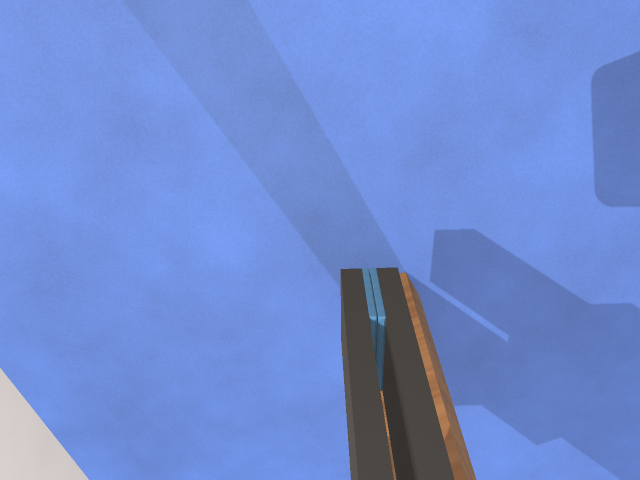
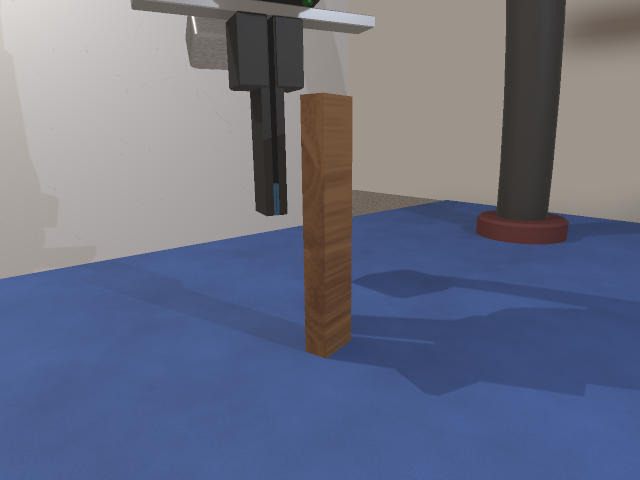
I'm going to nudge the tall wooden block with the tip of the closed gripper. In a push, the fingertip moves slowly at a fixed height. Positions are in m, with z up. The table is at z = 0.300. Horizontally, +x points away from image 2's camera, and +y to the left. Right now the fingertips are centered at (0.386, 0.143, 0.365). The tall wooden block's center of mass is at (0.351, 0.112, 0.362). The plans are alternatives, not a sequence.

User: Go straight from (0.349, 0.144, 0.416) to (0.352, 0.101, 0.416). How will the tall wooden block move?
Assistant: It starts to tip over.

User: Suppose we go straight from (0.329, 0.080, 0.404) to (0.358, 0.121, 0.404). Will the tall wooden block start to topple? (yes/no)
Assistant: yes

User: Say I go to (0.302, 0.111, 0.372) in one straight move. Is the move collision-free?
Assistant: No
